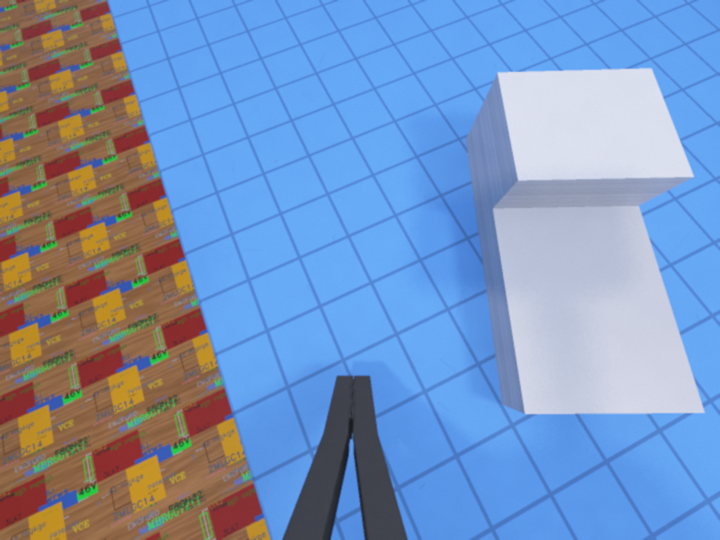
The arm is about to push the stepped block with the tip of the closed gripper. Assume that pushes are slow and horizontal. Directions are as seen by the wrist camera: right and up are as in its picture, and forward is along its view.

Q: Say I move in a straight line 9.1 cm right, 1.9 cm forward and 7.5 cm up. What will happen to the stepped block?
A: It slides along with almost no turn.

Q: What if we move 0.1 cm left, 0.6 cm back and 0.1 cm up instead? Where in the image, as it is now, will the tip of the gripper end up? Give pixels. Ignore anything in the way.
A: (350, 391)
